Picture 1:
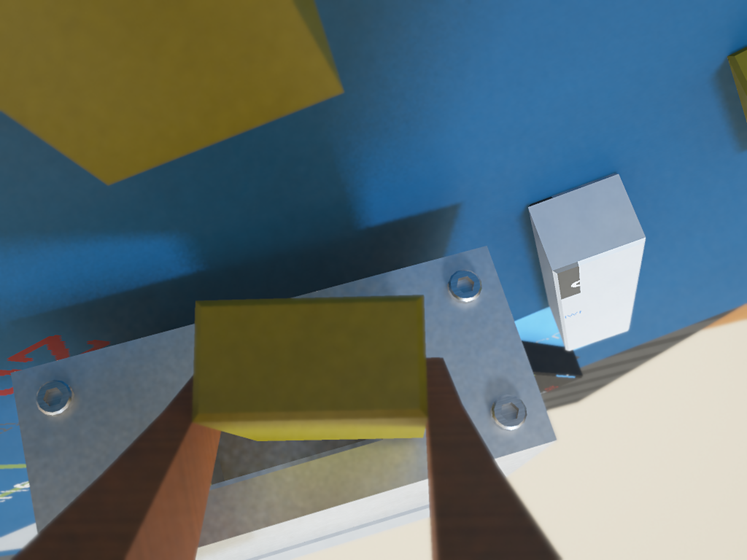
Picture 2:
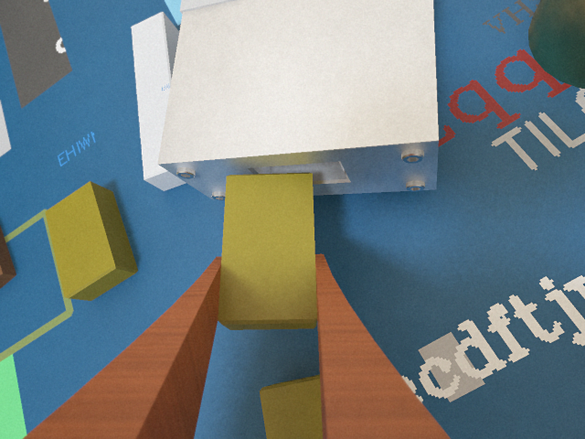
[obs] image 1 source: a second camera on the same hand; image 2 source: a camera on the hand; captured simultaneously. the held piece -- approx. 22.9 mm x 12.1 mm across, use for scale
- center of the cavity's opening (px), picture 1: [282, 415]
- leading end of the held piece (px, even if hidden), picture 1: [340, 396]
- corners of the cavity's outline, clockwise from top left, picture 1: [190, 395], [350, 350], [376, 436], [210, 484]
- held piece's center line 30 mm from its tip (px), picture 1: [318, 368]
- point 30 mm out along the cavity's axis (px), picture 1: [265, 362]
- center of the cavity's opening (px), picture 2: [300, 175]
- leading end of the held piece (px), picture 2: [271, 182]
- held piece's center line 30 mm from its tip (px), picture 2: [270, 289]
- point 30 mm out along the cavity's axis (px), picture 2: [293, 285]
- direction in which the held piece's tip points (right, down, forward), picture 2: [-0.01, -0.92, 0.38]
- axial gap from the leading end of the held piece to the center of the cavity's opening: 1.6 mm
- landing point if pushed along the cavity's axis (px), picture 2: [271, 177]
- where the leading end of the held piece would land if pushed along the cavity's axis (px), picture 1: [340, 398]
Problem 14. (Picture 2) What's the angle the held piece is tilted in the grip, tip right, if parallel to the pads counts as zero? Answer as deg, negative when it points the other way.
0.0
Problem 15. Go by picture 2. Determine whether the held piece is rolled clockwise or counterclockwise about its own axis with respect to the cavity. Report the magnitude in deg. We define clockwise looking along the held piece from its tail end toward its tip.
clockwise, 15.5°
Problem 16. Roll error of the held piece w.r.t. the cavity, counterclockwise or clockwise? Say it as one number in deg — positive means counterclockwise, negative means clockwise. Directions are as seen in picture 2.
-15.5
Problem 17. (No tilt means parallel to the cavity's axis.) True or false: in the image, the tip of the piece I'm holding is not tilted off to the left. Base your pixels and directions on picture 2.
False
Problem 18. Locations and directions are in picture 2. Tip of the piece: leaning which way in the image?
Left
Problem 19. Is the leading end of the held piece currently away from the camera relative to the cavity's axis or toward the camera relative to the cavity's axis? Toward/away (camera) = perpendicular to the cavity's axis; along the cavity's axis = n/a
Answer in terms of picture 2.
away
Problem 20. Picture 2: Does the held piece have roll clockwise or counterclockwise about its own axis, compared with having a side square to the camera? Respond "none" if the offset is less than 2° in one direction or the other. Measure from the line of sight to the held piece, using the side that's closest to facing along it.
counterclockwise
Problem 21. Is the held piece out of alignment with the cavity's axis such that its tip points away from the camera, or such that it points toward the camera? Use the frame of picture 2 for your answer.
away
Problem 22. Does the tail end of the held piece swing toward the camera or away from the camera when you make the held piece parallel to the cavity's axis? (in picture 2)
away
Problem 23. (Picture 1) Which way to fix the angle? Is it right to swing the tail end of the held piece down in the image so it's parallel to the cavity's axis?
no
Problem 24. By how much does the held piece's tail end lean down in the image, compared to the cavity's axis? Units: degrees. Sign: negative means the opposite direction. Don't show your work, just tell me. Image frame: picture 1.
+6.7
